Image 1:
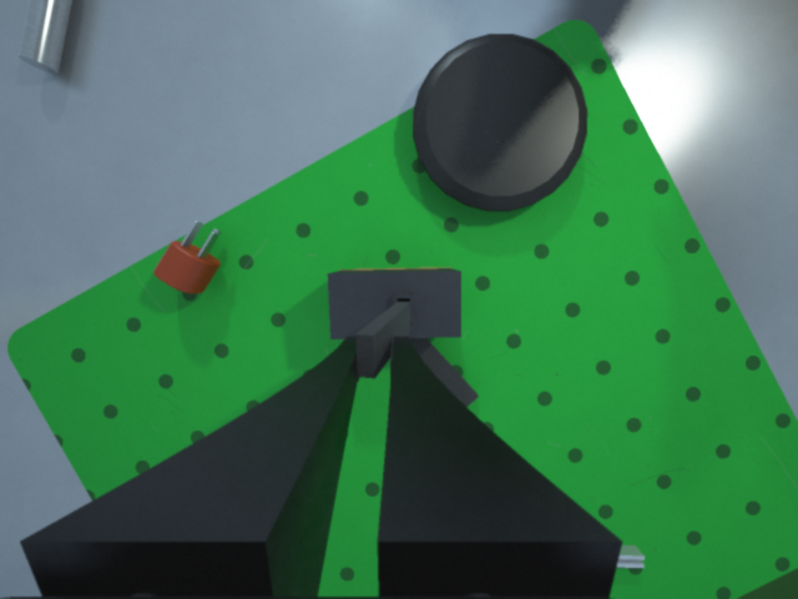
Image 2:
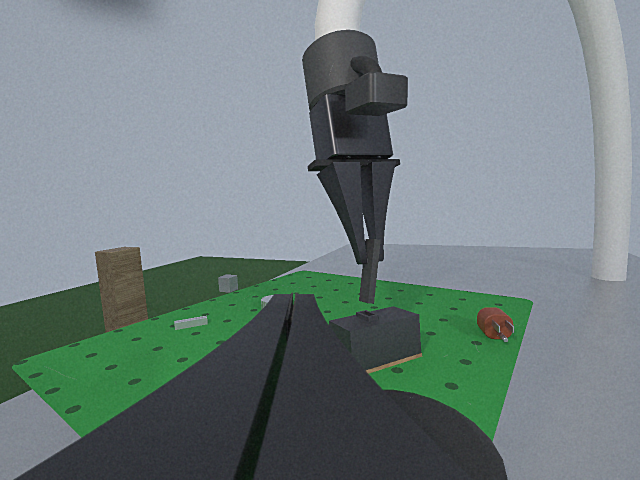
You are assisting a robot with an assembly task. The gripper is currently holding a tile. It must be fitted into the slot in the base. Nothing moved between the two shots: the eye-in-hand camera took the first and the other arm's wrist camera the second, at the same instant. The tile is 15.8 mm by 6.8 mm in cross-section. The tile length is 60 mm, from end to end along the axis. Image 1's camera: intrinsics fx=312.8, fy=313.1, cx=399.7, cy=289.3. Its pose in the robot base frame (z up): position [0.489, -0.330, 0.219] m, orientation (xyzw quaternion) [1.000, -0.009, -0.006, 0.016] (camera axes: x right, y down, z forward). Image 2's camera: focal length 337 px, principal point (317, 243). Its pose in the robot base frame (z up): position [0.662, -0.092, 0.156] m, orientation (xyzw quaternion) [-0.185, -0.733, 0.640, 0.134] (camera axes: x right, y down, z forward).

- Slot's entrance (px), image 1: (404, 312)
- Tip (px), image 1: (404, 316)
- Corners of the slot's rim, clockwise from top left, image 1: (397, 298), (410, 298), (410, 326), (397, 326)
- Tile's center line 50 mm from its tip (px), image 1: (374, 347)
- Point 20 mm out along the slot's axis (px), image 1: (404, 319)
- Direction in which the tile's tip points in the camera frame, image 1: [0.24, -0.15, 0.96]
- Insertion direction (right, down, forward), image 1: [0.01, -0.11, 0.99]
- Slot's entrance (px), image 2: (367, 313)
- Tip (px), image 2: (366, 302)
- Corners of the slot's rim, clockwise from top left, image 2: (359, 312), (365, 310), (375, 314), (368, 316)
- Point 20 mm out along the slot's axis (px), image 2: (365, 292)
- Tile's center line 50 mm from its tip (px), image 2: (371, 249)
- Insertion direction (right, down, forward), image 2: [0.07, 0.99, 0.07]
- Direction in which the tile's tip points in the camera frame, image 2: [-0.11, 0.99, -0.06]
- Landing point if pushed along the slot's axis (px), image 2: (367, 313)
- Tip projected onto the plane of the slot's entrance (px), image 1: (404, 312)
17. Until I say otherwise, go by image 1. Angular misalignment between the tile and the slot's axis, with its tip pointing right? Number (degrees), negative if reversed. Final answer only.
13
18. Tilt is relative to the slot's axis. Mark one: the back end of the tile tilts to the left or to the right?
left
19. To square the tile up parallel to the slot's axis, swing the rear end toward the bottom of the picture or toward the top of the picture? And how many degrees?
Up, 2°
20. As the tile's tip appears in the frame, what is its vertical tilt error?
Tip tilted up
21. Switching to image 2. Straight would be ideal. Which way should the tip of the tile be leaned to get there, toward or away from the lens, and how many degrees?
Away from the lens, 9°
